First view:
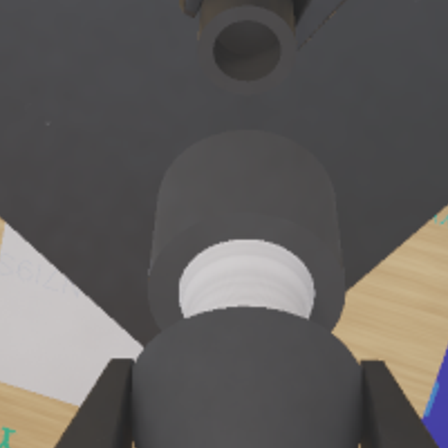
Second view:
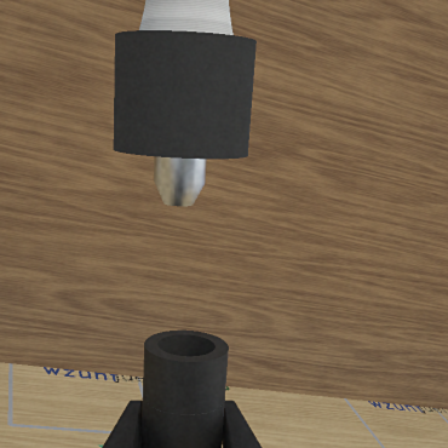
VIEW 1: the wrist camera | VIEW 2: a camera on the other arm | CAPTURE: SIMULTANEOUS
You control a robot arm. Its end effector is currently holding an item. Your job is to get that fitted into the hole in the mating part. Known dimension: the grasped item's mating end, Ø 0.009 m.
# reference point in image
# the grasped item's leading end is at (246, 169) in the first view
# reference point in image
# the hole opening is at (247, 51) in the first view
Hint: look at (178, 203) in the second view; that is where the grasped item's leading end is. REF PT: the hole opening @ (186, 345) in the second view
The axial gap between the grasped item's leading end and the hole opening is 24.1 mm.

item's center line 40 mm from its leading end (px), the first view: (246, 374)
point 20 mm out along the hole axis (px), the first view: (247, 117)
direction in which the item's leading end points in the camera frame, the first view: [0.03, -0.49, 0.87]
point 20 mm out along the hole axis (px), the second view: (192, 233)
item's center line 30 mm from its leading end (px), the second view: (186, 16)
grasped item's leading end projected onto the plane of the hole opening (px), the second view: (172, 334)
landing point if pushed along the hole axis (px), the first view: (246, 84)

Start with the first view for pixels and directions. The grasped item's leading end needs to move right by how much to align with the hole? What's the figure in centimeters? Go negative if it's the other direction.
0.01

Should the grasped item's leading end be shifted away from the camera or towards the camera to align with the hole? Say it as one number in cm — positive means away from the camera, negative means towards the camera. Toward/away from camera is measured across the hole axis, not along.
-0.57

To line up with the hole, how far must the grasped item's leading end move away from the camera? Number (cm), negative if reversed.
-0.57
